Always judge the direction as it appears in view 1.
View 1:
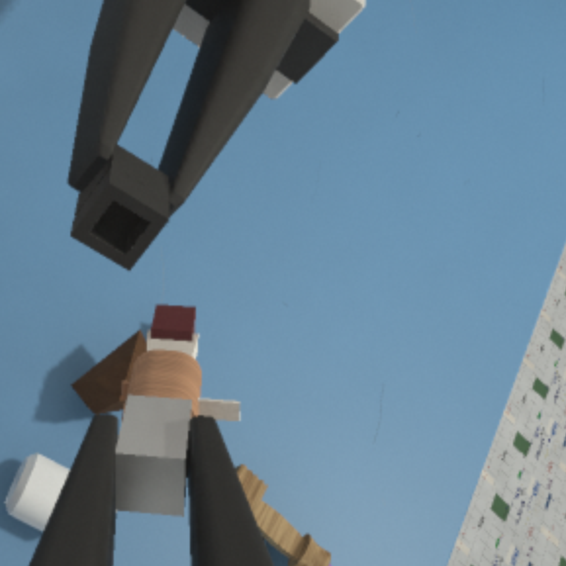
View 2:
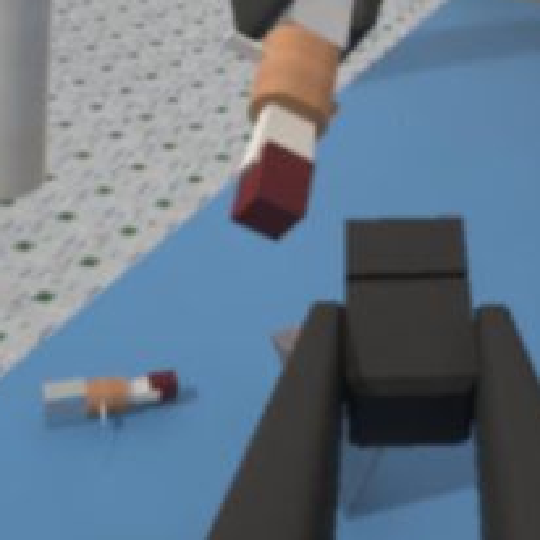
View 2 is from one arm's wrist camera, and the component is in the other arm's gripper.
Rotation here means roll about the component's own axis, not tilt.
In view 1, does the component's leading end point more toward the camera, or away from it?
away
